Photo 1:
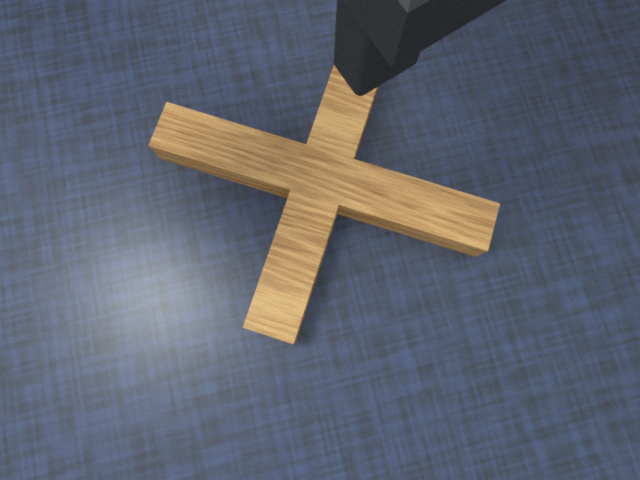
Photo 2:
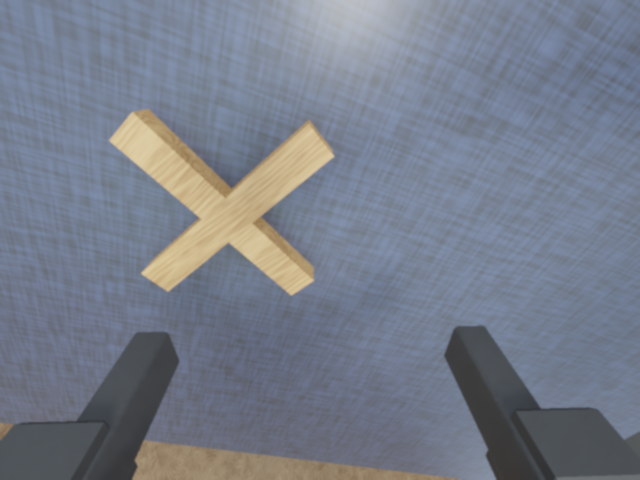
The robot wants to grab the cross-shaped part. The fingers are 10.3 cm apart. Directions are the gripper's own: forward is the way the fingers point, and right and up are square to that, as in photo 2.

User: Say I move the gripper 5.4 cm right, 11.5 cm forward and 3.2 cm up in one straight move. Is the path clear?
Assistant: No.

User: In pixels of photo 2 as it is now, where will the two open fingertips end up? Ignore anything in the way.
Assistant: (314, 170) and (465, 169)
